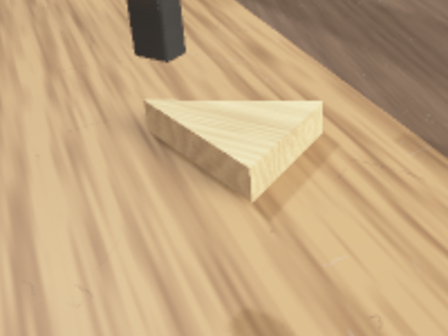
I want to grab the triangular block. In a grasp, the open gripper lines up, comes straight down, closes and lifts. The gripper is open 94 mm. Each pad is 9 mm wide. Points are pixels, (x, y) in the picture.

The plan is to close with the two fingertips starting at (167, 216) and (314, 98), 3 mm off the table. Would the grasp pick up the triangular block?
Yes.
